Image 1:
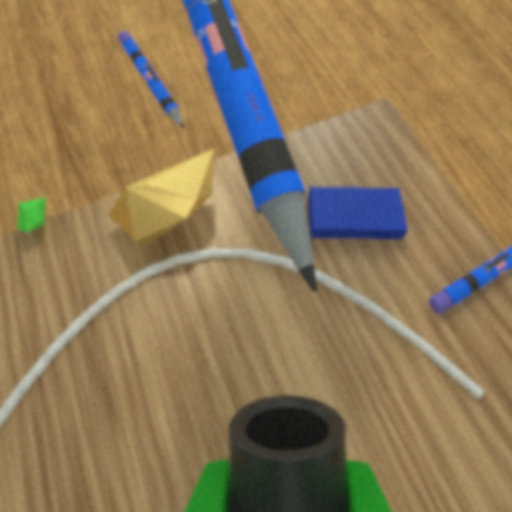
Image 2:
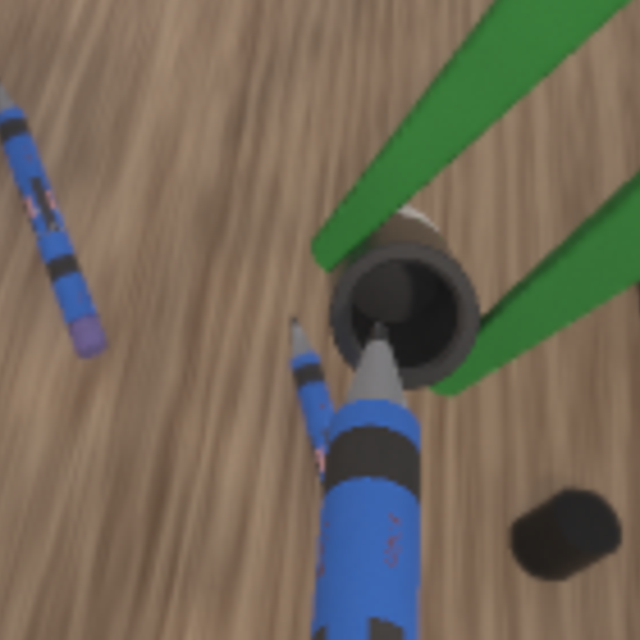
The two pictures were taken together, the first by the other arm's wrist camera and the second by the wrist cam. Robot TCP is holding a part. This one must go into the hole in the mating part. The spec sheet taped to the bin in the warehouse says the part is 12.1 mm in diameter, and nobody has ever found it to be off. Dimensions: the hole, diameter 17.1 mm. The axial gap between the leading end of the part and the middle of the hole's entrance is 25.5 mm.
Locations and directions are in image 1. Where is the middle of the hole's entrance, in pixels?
(287, 423)
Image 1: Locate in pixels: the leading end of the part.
(315, 291)
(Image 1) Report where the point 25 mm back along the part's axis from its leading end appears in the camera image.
(274, 182)
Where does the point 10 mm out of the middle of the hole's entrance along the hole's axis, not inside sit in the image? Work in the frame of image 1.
(286, 371)
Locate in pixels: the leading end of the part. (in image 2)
(379, 325)
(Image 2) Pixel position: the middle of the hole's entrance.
(404, 316)
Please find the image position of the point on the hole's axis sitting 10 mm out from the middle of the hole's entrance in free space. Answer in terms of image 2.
(408, 329)
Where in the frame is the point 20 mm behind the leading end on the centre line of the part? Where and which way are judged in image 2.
(374, 430)
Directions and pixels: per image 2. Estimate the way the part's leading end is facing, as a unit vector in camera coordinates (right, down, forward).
[0.08, -0.55, 0.83]
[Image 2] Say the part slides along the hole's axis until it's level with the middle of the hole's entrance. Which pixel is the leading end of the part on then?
(371, 293)
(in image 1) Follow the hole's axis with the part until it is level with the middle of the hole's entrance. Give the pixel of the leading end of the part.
(317, 419)
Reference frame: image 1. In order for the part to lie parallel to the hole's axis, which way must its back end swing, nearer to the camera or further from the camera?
Nearer
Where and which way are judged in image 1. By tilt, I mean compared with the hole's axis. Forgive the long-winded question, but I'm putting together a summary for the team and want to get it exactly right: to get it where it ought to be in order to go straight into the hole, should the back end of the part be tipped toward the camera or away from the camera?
Toward
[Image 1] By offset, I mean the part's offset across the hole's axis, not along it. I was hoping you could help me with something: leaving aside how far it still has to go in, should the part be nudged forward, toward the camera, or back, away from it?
forward
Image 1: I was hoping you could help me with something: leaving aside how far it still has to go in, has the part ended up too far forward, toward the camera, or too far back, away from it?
back
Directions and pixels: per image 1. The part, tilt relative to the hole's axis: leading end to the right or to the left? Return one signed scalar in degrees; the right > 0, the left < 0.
20.7
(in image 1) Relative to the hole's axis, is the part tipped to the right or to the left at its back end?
Left
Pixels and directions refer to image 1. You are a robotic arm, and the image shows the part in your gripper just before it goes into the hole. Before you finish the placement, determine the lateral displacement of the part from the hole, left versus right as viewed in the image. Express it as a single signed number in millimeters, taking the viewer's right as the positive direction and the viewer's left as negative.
+6.2 mm
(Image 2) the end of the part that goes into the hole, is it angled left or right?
right
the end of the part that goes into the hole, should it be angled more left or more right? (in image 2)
left
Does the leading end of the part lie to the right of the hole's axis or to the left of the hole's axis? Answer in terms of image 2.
Left
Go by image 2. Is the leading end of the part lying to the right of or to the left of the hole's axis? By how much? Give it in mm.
5.2 mm left
